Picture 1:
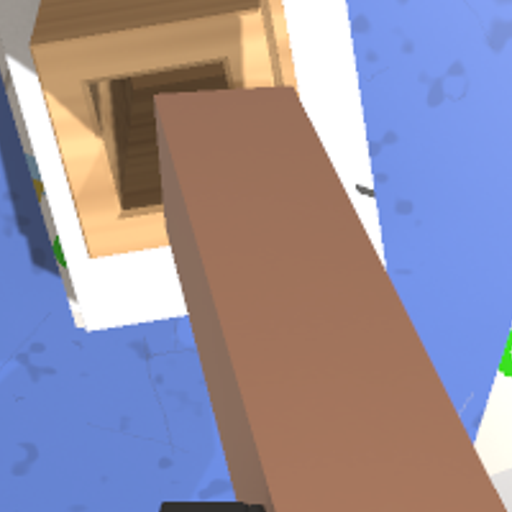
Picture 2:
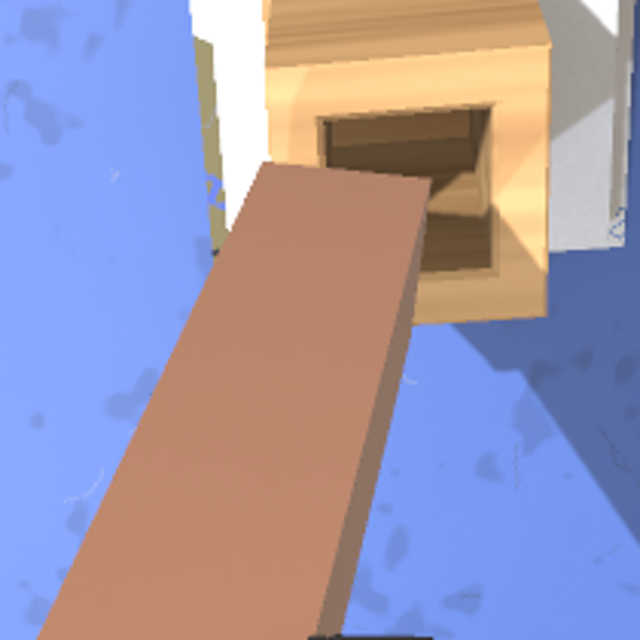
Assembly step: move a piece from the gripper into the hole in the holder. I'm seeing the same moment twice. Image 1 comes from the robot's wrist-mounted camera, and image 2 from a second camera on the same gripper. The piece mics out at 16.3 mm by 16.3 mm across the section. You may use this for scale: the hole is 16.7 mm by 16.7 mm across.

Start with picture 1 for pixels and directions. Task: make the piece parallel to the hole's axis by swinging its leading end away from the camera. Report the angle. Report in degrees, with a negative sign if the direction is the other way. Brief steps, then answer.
Leading end at [228, 157]
50 mm back along its center line: [300, 354]
If it were straight, that would be at [234, 368]
The difference has a component of 13.5 px closer to the camera
At about 9.31 px/mm, that's 13.5 / 9.31 = 1.5 mm
Its back end leans asin(1.5 / 50) = 2° that way, so its leading end points farther from the camera
So: -2

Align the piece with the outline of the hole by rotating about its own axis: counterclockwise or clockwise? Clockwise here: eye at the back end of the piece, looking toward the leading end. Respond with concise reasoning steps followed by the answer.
Across its leading end, its midline runs from [159, 162] to [295, 152]
Matched to the hole, that would run from [161, 172] to [294, 143]
So it's rolled about 8° clockwise
So: counterclockwise

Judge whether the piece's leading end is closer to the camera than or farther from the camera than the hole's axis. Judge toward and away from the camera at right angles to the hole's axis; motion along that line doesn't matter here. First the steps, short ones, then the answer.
Picture 1: leading end at [228, 157], hole at [170, 140]
Picture 2: leading end at [338, 251], hole at [409, 198]
Let g be the gap along the axis, d the offset away from picture 1's camera, and s the offset to the right in picture 1
s ≈ 6.9 mm
In picture 1 it looks 1.4 mm out along the axis: 0.37 g + 0.93 d - 0.04 s = 1.4
In picture 2 it looks 4.1 mm out along the axis: 0.34 g - 0.9 d - 0.26 s = 4.1
Solving: g = 10.8 mm, d = -2.5 mm
So: closer

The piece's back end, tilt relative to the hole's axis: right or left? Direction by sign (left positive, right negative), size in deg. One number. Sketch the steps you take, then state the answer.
Leading end at [228, 157]
50 mm back along its center line: [300, 354]
If it were straight, that would be at [234, 368]
The difference has a component of 65.8 px right
At about 10.6 px/mm, that's 65.8 / 10.6 = 6.2 mm
Its back end leans asin(6.2 / 50) = 7° that way, so its leading end points left
So: -7

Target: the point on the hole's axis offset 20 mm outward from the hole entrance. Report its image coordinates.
[167, 208]

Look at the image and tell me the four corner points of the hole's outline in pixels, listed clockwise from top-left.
[87, 85], [223, 63], [249, 192], [121, 213]

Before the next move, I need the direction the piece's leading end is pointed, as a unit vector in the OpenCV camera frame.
[-0.23, -0.60, 0.77]

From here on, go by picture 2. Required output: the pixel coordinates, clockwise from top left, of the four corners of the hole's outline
[323, 123], [493, 109], [492, 270], [331, 282]

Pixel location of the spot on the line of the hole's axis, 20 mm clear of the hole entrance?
[416, 272]

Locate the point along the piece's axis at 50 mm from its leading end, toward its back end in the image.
[254, 496]

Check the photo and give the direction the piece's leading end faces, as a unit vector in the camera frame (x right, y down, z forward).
[0.21, -0.58, 0.78]

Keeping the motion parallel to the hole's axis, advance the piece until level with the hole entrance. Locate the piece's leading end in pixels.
[338, 212]

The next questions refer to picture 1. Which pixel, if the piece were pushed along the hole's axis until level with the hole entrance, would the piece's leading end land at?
[227, 123]
